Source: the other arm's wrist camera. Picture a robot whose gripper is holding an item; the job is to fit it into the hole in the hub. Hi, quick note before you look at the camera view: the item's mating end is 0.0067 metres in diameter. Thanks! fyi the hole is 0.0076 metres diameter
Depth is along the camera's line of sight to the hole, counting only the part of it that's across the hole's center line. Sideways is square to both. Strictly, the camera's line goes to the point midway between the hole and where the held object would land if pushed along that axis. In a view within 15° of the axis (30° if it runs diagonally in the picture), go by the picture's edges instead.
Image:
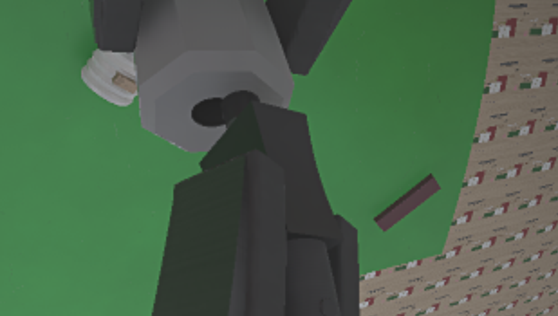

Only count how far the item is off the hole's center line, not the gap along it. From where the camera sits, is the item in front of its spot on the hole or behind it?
in front
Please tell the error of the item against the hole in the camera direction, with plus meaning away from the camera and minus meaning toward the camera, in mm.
-3.2 mm
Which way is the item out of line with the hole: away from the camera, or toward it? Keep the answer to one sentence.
It is out of line toward the camera.
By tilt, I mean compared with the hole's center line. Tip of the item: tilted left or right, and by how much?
Left by 3°
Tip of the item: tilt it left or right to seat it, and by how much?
Right by 3°
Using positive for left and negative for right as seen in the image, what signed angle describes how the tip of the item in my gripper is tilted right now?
3°
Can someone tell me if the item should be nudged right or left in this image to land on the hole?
It should be nudged left.
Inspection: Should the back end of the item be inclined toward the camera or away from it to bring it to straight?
The back end should be inclined 4° toward the camera.
